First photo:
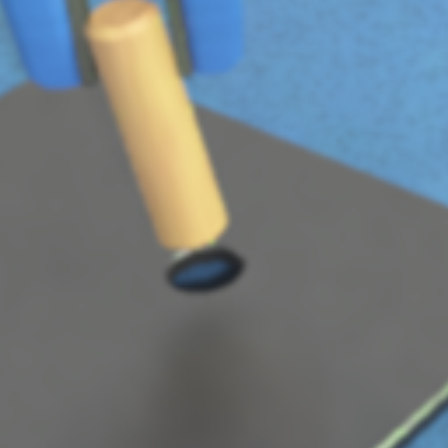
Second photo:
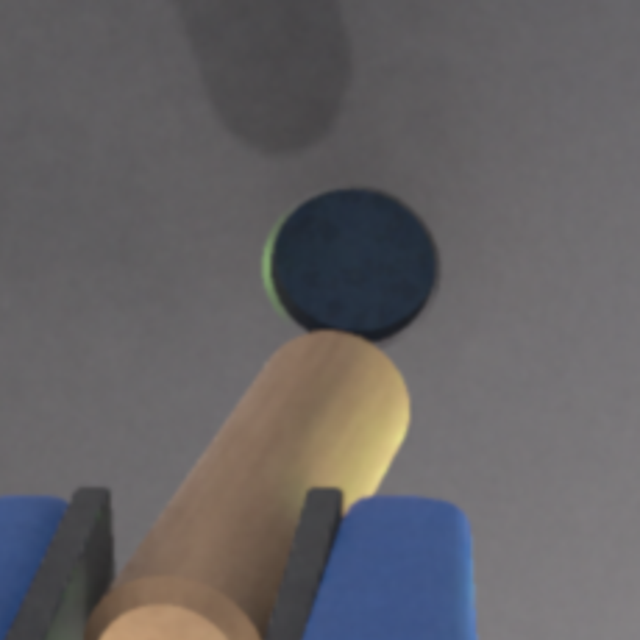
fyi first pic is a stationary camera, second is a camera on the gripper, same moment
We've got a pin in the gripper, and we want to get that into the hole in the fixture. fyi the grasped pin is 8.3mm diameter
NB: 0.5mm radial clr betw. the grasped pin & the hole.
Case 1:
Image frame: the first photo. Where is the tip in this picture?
(194, 232)
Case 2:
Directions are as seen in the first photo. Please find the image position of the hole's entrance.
(205, 268)
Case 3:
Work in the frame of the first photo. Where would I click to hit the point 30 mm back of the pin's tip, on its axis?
(124, 27)
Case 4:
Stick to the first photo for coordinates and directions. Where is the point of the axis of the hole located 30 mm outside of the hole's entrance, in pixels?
(171, 67)
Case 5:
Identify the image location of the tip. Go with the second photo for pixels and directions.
(336, 398)
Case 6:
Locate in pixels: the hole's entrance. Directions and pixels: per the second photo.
(351, 269)
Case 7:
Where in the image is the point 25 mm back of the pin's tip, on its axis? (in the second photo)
(211, 601)
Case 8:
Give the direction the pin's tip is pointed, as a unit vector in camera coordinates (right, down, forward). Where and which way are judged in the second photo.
[0.12, -0.27, 0.96]
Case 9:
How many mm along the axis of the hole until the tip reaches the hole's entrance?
8.8 mm
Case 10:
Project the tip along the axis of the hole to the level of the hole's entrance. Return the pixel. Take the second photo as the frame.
(353, 340)
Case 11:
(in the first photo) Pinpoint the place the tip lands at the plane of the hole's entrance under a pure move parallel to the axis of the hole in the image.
(203, 289)
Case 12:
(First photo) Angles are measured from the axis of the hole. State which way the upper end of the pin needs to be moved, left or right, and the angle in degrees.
Right, 7 degrees
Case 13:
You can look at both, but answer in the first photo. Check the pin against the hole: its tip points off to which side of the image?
Right
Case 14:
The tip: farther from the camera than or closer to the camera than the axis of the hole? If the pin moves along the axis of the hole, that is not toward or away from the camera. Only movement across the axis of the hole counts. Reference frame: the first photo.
Closer
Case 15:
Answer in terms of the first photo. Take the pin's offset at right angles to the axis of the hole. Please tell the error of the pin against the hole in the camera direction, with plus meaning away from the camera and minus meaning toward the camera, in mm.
-4.2 mm
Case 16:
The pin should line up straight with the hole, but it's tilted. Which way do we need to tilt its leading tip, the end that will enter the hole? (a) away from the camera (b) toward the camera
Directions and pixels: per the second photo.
a
